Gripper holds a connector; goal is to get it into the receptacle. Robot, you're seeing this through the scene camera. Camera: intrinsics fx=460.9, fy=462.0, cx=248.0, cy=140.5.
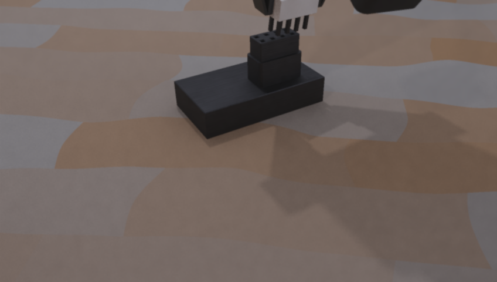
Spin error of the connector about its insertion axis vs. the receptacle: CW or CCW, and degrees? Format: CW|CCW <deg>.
CCW 6
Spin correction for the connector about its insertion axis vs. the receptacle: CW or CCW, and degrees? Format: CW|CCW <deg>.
CW 6
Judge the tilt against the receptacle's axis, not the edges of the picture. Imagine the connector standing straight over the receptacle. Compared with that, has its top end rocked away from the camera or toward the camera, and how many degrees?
Toward the camera, 3 degrees.
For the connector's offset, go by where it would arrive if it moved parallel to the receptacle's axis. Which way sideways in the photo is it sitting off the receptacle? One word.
right
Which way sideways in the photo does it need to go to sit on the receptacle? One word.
left
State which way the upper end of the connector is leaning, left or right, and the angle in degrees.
Right, 6 degrees
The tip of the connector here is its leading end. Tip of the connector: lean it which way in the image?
Right
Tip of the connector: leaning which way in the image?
Left
